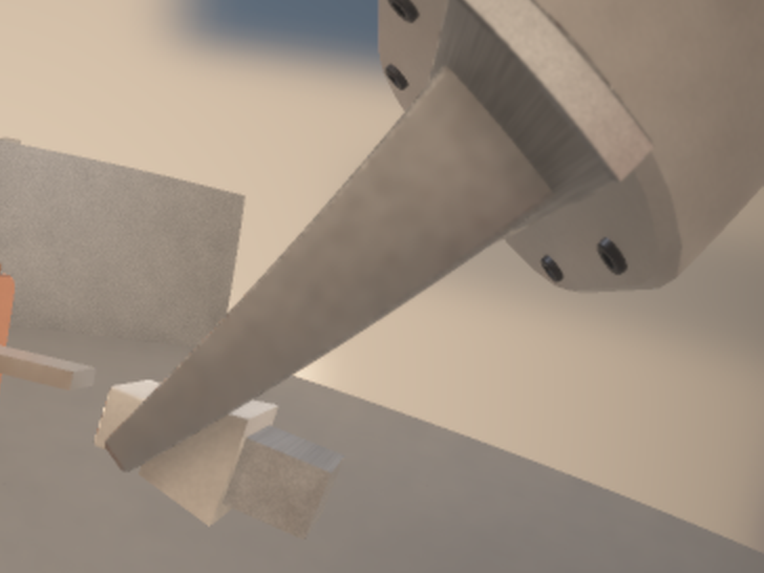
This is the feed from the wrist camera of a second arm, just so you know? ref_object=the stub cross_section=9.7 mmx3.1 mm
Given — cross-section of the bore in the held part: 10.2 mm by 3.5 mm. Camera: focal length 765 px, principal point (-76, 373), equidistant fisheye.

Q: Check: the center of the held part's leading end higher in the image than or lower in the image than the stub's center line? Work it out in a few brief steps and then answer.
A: Leading end at (122, 410), stub at (83, 378)
Gap along the axis ≈ 6.6 mm
Pushed straight on, it lands at (86, 401)
Its miss has a component of 21.0 px down in the image
Scale that way ≈ 6.02 px/mm
Offset = 21.0 / 6.02 = 3.5 mm
Answer: lower
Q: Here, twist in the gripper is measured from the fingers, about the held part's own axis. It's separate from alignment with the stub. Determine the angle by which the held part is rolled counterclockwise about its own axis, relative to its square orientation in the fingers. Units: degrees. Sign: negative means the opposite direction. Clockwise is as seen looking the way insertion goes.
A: 1
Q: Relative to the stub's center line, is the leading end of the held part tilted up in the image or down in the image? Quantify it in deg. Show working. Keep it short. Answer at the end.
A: Leading end at (122, 410)
30 mm back along its center line: (288, 480)
If it were straight, that would be at (297, 455)
The difference has a component of 25.7 px down in the image
At about 6.58 px/mm, that's 25.7 / 6.58 = 3.9 mm
Its rear end leans asin(3.9 / 30) = 7° that way, so its leading end points up in the image
Answer: up, 7 degrees
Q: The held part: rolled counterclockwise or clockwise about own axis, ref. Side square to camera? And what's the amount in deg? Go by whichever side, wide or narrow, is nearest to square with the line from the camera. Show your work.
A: Across its leading end, its midline runs from (113, 438) to (131, 381)
Square to the camera, that would run from (110, 438) to (133, 382)
So it's rolled about 14° counterclockwise
Answer: counterclockwise, 14 degrees
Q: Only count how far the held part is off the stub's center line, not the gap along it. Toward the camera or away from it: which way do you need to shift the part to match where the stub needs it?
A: Toward
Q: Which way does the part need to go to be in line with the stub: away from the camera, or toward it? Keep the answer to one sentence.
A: It needs to go toward the camera.
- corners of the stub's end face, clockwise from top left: (73, 371), (96, 367), (93, 385), (69, 390)
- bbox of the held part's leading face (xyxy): [91, 378, 149, 445]
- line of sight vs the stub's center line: 69 degrees
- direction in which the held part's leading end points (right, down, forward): [-0.75, -0.33, 0.57]
